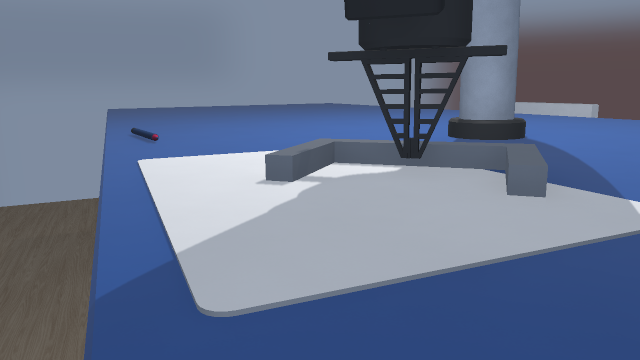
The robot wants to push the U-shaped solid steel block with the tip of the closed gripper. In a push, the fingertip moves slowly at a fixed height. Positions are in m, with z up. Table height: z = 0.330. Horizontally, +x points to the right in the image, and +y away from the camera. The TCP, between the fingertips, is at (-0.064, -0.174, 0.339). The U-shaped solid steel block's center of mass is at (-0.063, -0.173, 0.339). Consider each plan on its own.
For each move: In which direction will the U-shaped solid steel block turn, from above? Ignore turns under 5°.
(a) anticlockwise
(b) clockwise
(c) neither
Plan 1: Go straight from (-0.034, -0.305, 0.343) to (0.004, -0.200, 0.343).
a
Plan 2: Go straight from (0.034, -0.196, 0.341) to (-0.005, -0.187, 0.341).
c
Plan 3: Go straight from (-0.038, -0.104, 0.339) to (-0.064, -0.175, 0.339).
c
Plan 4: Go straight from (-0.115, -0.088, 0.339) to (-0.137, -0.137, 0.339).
a
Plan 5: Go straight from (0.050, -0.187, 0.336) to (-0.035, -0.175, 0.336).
c
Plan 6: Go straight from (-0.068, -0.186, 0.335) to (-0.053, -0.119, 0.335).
c
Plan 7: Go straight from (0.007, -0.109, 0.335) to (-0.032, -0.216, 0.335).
b
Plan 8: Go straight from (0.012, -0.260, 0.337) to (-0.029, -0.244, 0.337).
b
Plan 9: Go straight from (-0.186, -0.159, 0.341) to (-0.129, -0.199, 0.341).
a
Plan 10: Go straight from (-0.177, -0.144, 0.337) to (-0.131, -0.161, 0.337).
c
